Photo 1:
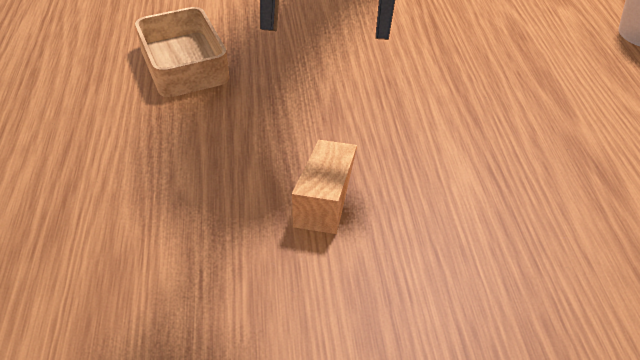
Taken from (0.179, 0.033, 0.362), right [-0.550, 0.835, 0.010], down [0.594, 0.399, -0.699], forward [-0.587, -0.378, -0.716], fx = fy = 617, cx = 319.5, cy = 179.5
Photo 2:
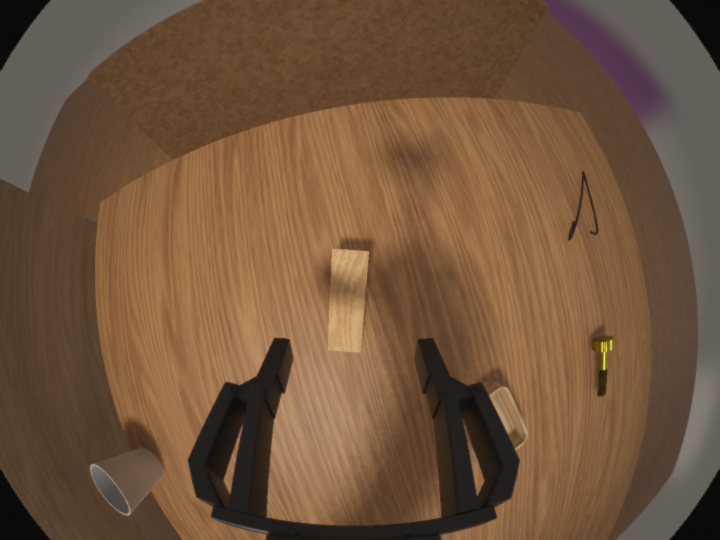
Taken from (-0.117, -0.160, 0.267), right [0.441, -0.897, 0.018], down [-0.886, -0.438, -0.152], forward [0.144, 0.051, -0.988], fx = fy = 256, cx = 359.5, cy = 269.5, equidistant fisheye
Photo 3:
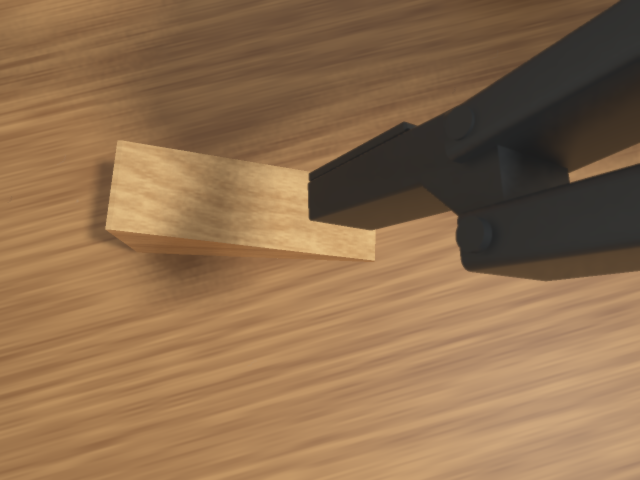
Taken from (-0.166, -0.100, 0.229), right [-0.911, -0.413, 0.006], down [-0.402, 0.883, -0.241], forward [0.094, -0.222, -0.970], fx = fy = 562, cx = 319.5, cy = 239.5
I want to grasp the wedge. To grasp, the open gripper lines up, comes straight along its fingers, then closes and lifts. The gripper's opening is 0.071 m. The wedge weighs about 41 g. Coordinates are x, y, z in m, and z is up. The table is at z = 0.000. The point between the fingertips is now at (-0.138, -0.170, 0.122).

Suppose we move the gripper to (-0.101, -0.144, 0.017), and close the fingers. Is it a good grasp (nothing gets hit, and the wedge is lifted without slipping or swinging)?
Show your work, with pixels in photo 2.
Open fingertips: (311, 287) and (383, 287)
Their height above the table: 0.017 m
Way in: clear.
The fingers overlap it by 0.011 m from their tips.
Width at the pads: 0.034 m
Once gripped, the pads press on it head-on.
Weight: about 41 g
Center of mass: (348, 290)
The pads can hold that.
Answer: Yes.

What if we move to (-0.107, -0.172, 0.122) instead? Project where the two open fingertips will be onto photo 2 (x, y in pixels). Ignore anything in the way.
(318, 303) and (441, 302)

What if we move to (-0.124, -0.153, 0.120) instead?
(278, 313) and (399, 314)

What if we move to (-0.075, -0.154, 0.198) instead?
(285, 177) and (499, 185)

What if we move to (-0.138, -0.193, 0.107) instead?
(330, 362) and (440, 359)

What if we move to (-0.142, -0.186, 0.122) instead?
(314, 367) and (436, 365)

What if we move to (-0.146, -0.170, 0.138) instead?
(278, 365) and (416, 366)

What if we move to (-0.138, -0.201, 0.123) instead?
(340, 374) and (460, 368)

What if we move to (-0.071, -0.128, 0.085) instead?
(296, 234) and (391, 234)
